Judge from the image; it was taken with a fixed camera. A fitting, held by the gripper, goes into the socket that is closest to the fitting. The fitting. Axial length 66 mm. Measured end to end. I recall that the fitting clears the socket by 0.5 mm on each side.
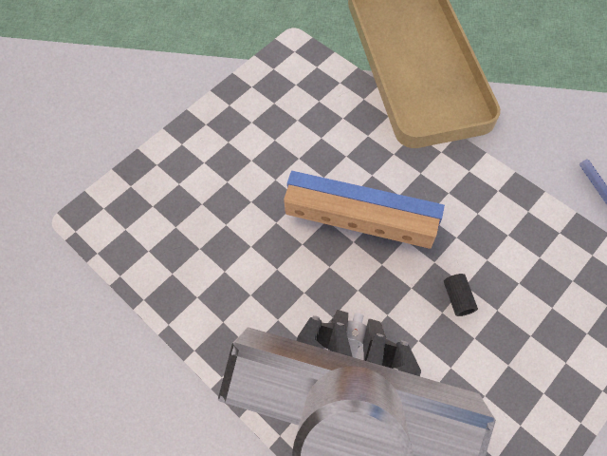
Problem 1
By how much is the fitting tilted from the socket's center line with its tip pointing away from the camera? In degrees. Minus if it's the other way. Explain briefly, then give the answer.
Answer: If it were straight, the fitting would be seen about 71° from end-on
It's seen about 71° from end-on
Its rear end leans 71 - 71 = 0°
Final answer: 0
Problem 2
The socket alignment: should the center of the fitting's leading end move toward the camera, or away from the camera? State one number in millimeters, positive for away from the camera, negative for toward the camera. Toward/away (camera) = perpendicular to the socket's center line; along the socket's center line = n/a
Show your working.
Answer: Tip at (359, 314), socket at (379, 231)
Gap along the axis ≈ 66.5 mm
Pushed straight in, it lands at (379, 232)
Its miss has a component of 1.0 px away from the camera
Scale that way ≈ 0.61 px/mm
Offset = 1.0 / 0.61 = 1.6 mm
Final answer: -1.6
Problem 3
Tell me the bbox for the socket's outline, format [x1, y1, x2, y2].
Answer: [374, 229, 384, 234]
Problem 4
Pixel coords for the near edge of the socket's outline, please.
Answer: (380, 229)
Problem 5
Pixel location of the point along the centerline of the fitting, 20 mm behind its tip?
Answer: (352, 341)
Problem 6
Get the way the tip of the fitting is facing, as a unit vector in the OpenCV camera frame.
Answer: [0.27, -0.86, 0.43]
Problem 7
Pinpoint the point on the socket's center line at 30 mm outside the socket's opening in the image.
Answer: (370, 267)
